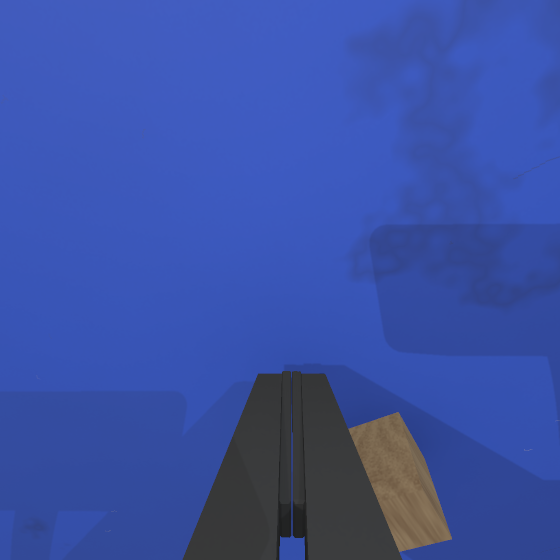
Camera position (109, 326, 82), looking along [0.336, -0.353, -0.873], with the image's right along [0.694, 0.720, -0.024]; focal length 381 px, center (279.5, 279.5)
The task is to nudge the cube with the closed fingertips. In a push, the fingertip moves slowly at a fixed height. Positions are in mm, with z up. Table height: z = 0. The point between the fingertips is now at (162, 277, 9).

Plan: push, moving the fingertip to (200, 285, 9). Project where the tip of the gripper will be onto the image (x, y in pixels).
(401, 445)

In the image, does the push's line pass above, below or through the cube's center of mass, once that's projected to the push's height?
Above it

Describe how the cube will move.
It slides, and turns clockwise by about 30° (seen from above).
